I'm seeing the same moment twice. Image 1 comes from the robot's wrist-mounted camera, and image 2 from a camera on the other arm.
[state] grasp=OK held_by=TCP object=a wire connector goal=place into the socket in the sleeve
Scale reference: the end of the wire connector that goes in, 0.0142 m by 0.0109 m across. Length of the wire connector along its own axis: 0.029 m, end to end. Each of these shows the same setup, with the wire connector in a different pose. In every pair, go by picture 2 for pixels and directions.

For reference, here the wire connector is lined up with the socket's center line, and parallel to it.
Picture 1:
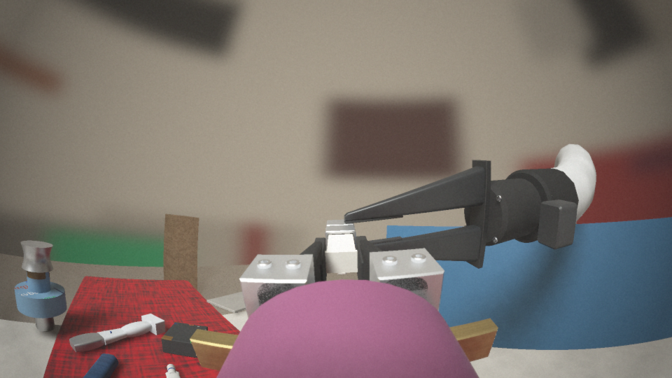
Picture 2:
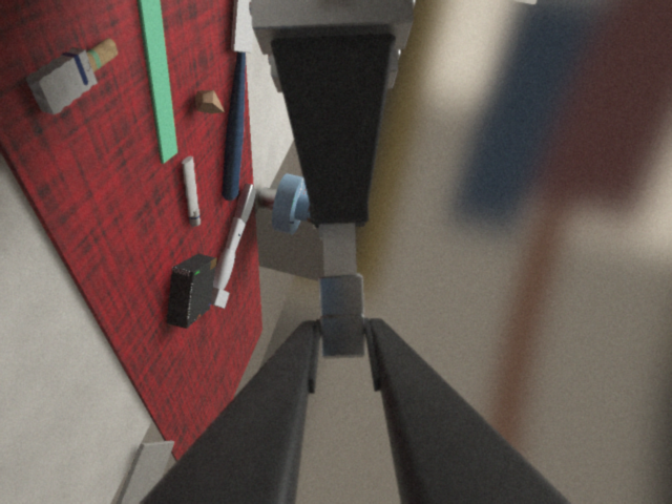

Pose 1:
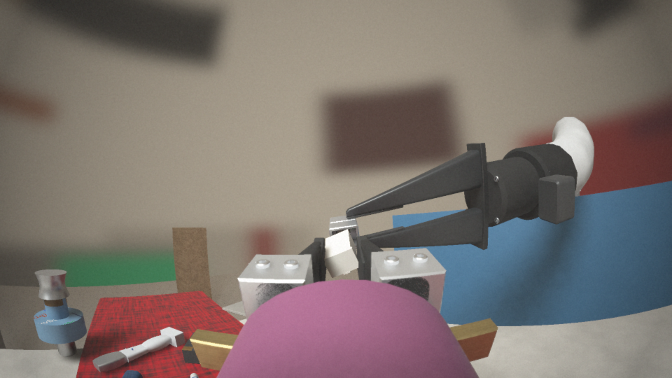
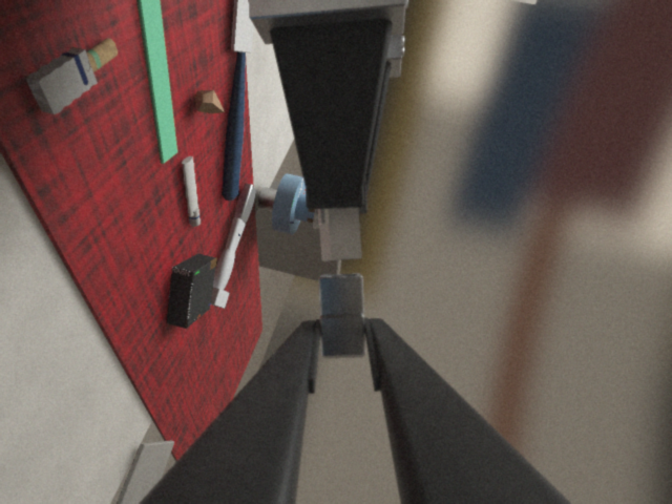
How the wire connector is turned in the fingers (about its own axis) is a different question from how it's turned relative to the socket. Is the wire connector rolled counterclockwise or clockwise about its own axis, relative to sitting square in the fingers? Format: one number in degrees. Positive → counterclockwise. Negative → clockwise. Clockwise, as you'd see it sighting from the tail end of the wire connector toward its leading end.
+22
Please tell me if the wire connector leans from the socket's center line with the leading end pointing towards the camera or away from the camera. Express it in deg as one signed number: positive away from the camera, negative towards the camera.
0
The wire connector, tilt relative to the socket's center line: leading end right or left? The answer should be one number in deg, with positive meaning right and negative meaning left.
+2
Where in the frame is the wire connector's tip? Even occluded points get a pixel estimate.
(341, 259)
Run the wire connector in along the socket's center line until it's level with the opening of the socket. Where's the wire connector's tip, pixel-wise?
(341, 274)
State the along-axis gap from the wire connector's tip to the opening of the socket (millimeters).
5.5
